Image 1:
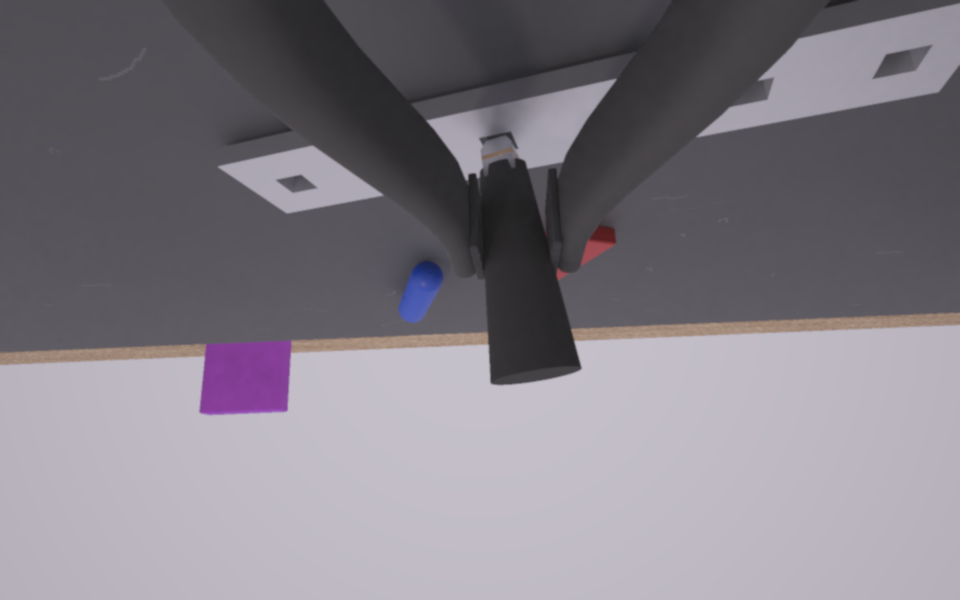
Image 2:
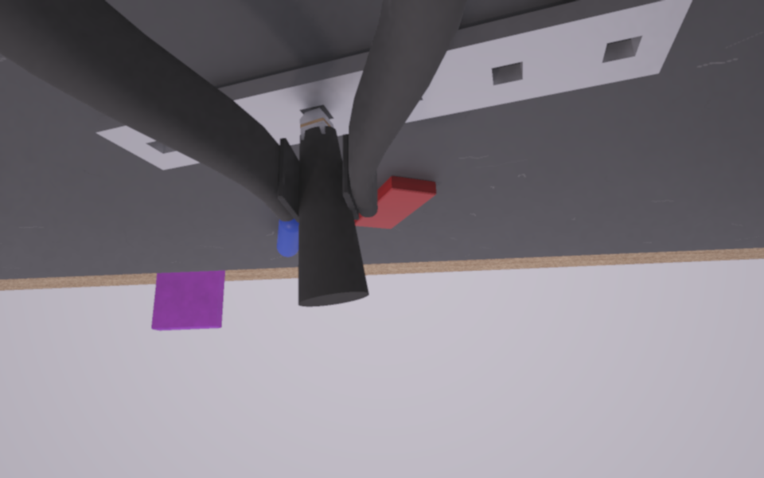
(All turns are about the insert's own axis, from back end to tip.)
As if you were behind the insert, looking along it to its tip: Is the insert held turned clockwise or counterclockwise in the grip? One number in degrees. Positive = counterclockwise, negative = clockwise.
14
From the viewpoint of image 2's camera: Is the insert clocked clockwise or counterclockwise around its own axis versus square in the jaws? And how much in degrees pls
14° counterclockwise
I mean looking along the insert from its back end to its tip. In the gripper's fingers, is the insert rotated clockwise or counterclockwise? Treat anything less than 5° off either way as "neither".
counterclockwise
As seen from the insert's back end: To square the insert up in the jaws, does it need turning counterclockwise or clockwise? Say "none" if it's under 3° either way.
clockwise
